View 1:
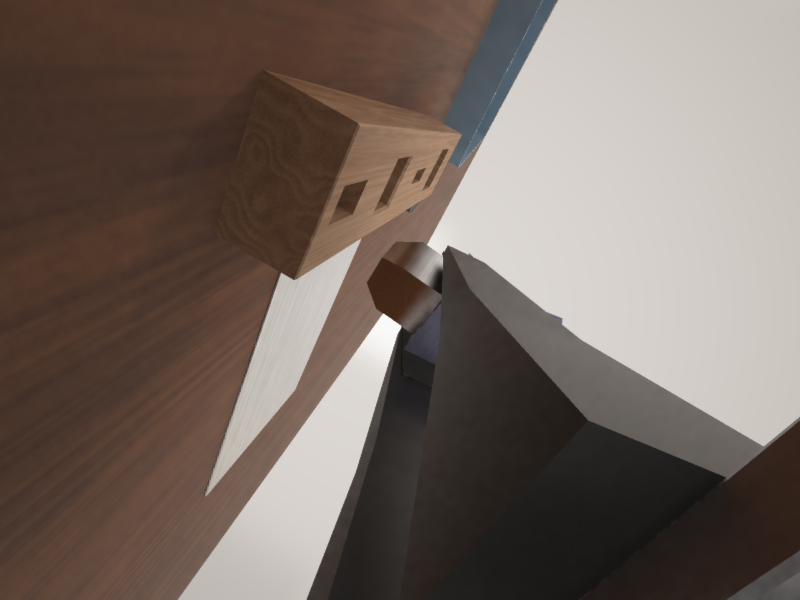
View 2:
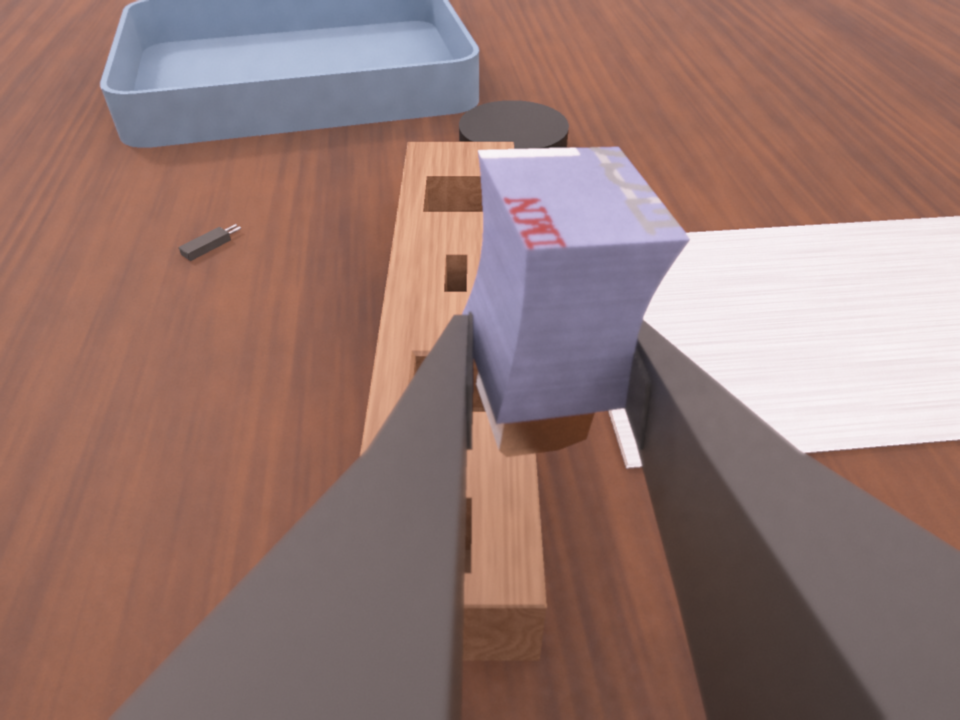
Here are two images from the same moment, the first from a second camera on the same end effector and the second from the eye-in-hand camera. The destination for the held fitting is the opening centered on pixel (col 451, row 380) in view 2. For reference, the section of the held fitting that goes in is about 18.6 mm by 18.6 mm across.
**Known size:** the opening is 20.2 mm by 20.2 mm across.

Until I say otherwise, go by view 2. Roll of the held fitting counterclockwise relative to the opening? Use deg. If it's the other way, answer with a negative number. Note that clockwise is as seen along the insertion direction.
+14
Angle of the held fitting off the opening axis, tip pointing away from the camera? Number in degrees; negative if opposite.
-1
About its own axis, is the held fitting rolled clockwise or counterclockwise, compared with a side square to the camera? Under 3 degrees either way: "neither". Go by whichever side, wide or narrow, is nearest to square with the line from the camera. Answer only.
Counterclockwise
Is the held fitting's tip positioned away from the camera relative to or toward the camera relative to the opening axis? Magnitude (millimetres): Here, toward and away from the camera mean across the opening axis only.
28.4 mm toward
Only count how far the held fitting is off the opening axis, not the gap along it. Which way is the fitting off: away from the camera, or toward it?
toward
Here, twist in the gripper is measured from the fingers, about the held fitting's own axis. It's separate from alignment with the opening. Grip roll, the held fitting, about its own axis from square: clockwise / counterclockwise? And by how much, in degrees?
14 degrees counterclockwise
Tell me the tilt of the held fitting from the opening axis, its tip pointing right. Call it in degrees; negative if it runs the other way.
-6
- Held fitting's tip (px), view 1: [381, 262]
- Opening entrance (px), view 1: [393, 185]
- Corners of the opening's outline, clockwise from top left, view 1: [398, 160], [411, 158], [388, 206], [373, 214]
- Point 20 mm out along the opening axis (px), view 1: [440, 212]
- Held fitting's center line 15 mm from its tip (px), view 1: [419, 289]
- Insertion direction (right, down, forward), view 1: [-0.86, -0.50, 0.04]
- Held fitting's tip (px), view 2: [525, 433]
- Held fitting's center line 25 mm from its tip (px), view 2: [543, 348]
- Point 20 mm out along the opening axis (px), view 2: [449, 321]
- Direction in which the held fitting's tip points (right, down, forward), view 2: [-0.10, 0.72, 0.68]
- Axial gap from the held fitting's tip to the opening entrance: 12.7 mm
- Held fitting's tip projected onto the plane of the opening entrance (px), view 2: [522, 469]
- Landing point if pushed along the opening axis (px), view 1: [346, 242]
